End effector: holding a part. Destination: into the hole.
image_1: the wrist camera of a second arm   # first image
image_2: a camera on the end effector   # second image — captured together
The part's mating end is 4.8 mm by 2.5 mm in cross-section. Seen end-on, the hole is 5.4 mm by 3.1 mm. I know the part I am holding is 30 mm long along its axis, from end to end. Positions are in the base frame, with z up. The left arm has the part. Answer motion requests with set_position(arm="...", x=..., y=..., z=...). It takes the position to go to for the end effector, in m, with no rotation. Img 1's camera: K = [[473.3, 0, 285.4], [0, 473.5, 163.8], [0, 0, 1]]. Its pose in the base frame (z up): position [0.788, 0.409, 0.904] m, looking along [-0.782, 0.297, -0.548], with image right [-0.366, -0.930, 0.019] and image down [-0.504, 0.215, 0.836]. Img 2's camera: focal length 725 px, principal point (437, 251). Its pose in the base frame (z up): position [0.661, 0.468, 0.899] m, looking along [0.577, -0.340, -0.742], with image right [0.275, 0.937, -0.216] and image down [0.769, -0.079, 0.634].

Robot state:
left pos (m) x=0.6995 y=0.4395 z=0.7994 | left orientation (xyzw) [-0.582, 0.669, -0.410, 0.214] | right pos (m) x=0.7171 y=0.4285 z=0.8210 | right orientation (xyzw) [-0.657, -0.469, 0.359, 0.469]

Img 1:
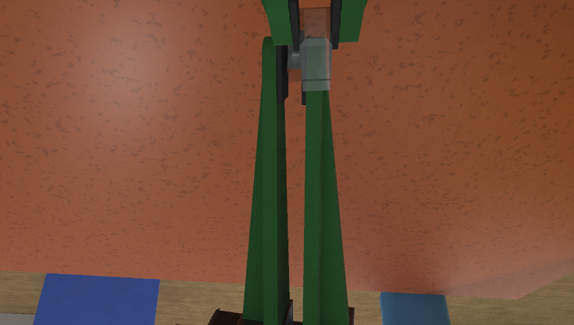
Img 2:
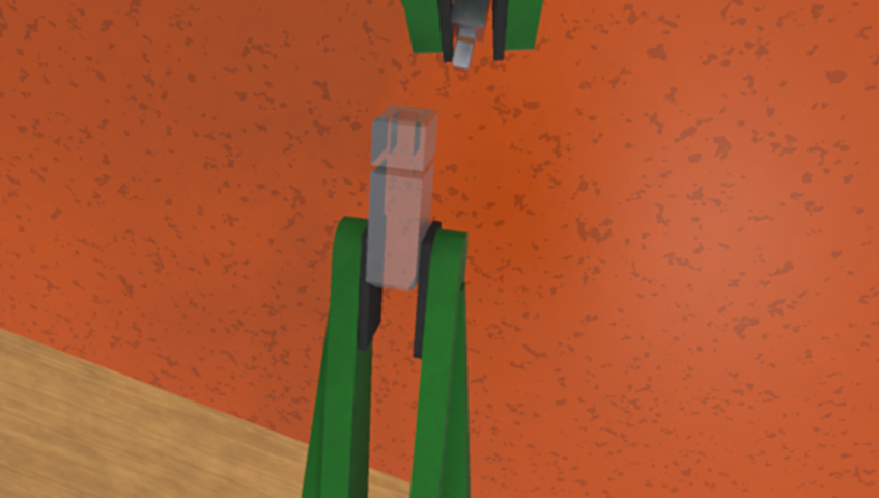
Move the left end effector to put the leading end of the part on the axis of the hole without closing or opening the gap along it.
set_position(arm="left", x=0.6948, y=0.4360, z=0.8103)
